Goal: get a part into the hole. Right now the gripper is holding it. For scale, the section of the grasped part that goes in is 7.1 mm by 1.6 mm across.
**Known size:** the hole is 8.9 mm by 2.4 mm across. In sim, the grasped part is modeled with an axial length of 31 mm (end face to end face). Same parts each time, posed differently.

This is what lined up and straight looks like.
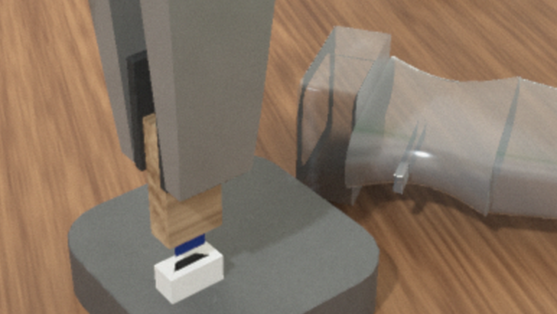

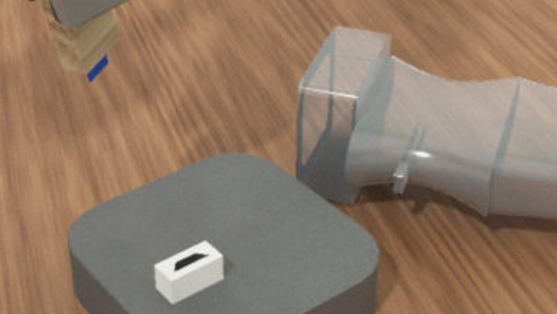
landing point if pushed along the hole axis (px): (106, 173)

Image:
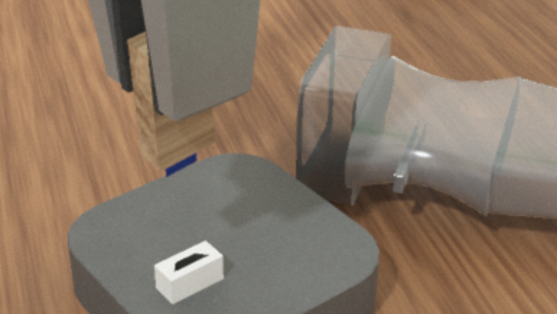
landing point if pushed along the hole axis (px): (184, 254)

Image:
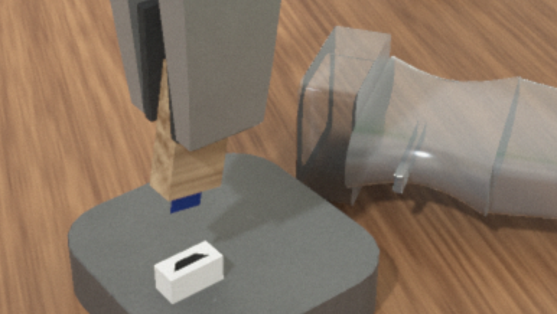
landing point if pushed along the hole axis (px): (185, 253)

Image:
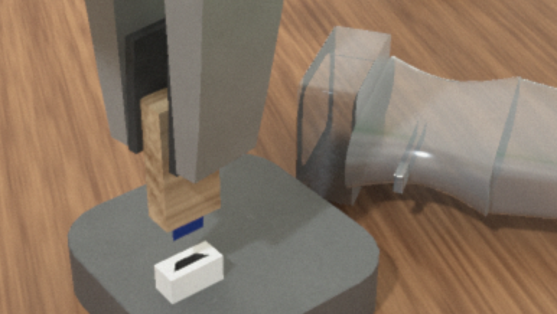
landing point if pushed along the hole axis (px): (187, 261)

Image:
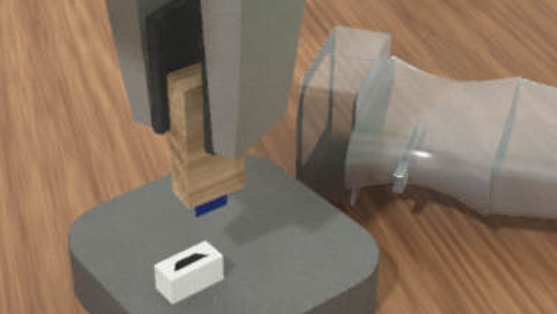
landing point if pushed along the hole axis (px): (210, 252)

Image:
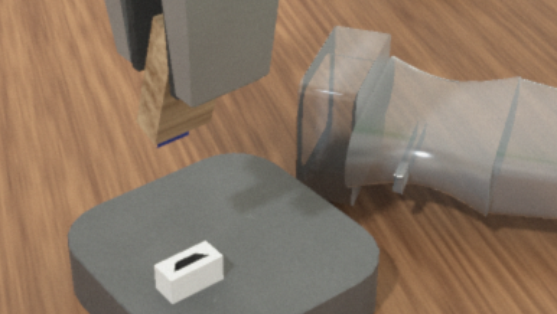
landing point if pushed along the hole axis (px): (176, 247)

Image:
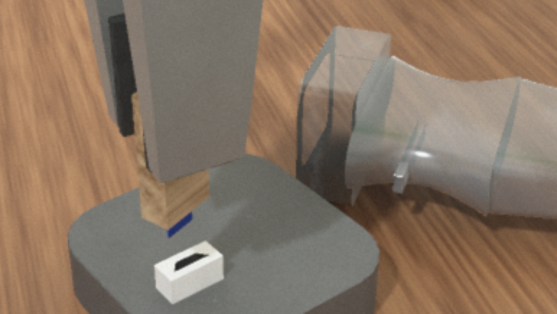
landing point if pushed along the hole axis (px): (179, 273)
